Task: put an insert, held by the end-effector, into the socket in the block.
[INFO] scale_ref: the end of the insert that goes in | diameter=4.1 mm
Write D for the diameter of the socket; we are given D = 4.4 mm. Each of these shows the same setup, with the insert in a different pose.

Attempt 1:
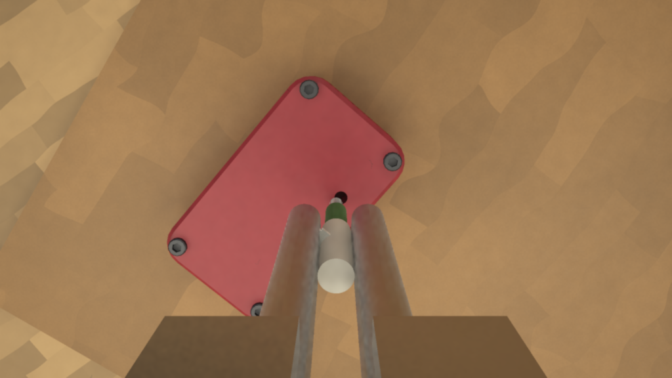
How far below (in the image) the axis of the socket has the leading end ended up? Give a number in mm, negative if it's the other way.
2

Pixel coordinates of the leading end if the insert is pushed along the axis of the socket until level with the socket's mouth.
[336, 202]

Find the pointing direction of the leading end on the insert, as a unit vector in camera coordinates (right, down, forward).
[0.00, -0.24, 0.97]

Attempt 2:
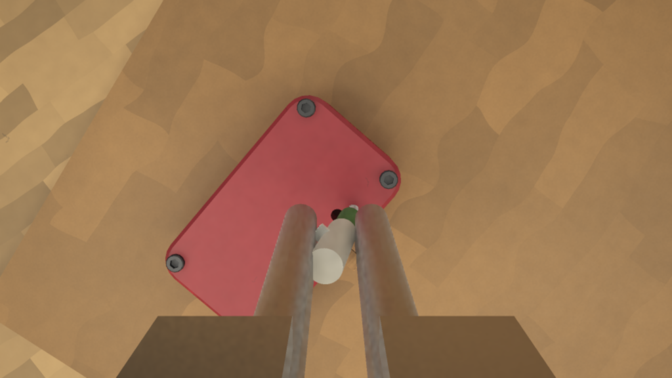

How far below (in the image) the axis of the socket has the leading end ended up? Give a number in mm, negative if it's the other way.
-2

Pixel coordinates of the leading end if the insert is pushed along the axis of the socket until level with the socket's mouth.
[353, 209]

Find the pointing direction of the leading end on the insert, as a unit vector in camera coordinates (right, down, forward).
[0.13, -0.16, 0.98]

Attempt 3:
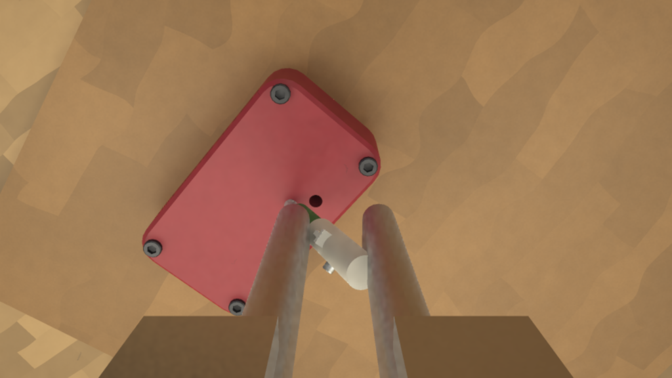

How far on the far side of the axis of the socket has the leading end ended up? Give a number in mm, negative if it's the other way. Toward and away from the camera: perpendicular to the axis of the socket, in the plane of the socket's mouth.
2

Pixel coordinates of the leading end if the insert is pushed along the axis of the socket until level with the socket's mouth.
[290, 204]

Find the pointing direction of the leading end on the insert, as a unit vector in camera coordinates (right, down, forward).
[-0.35, -0.22, 0.91]

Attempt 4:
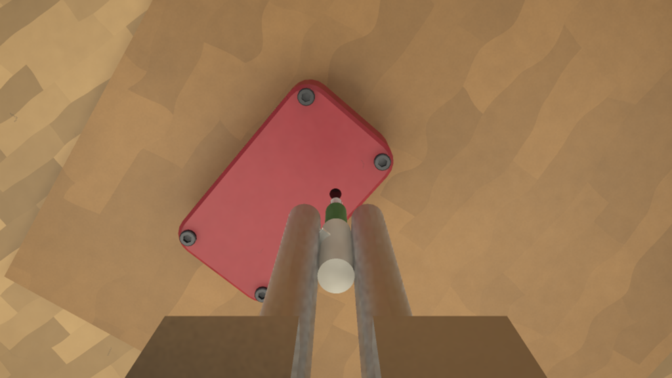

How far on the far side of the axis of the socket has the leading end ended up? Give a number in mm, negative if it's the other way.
-3

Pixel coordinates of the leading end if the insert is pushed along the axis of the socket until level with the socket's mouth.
[336, 186]

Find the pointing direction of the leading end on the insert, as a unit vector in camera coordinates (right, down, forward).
[0.00, -0.24, 0.97]

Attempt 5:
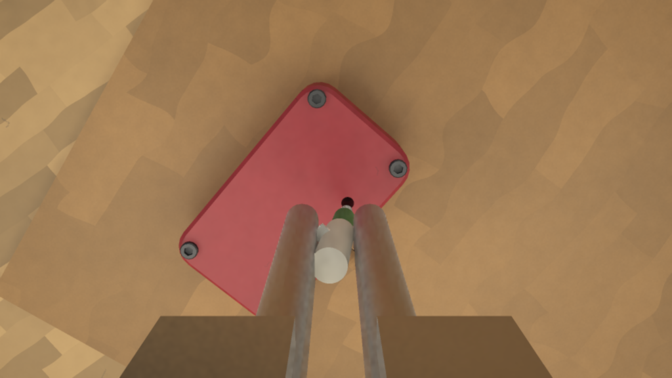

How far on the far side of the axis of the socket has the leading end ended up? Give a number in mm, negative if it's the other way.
1

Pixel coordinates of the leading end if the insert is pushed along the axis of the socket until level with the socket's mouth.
[346, 205]

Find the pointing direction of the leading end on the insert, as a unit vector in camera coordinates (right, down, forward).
[0.08, -0.16, 0.98]

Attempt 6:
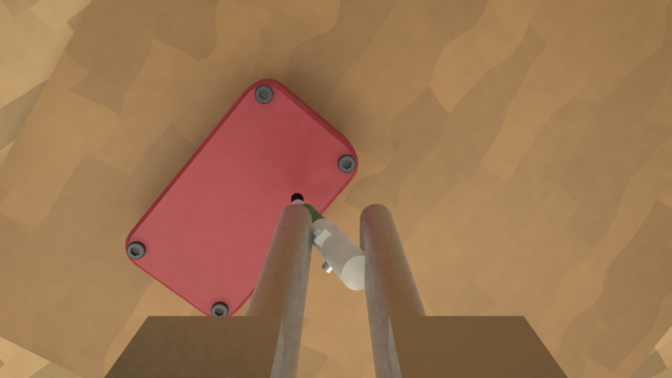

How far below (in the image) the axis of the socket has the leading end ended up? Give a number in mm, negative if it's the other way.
0

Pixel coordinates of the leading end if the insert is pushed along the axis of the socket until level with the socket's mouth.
[297, 198]

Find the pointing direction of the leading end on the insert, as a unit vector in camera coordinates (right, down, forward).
[-0.29, -0.22, 0.93]

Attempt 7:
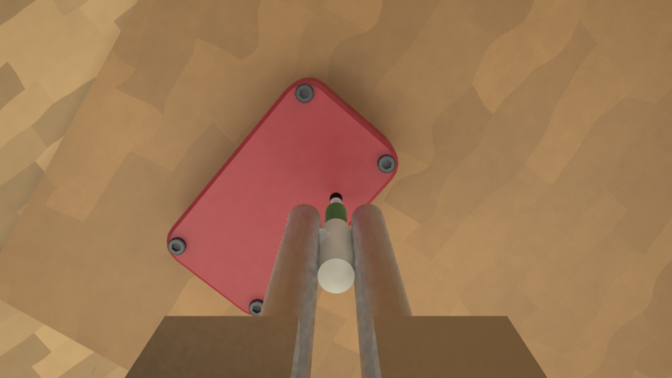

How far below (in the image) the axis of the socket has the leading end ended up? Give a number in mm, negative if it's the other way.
0

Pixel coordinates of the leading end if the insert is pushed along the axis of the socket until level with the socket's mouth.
[336, 198]

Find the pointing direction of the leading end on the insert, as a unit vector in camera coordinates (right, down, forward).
[0.00, -0.24, 0.97]
